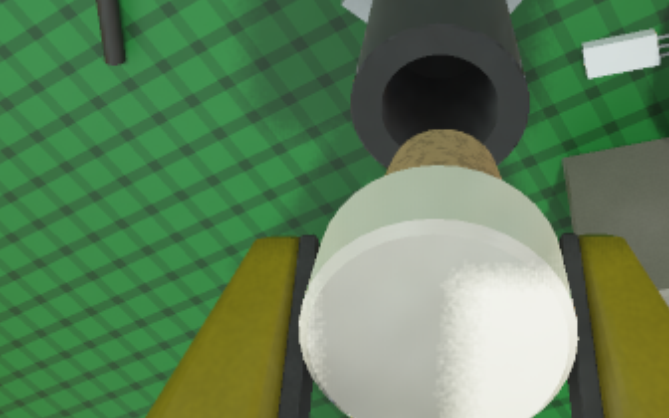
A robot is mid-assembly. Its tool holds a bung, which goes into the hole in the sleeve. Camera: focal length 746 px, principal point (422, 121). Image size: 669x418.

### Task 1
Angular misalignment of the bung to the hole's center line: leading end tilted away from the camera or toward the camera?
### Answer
Away
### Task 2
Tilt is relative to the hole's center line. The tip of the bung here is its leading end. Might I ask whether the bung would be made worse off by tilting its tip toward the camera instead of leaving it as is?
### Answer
No
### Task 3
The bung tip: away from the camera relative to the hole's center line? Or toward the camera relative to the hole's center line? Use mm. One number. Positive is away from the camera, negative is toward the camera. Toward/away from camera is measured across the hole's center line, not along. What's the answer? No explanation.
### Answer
-1.4
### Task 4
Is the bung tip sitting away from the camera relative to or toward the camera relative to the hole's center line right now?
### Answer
Toward
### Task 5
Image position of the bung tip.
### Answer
(443, 179)
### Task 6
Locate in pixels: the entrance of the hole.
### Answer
(439, 109)
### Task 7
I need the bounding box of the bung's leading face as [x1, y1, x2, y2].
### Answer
[388, 129, 498, 226]
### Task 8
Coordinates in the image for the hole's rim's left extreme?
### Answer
(380, 109)
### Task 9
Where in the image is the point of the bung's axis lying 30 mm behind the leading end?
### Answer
(438, 314)
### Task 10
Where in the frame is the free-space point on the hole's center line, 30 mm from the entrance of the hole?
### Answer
(440, 211)
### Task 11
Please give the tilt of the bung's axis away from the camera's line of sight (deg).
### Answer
27°
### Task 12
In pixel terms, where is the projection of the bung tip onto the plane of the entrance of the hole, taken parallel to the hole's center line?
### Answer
(442, 101)
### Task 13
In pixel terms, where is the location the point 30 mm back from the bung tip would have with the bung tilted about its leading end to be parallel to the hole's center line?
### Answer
(445, 335)
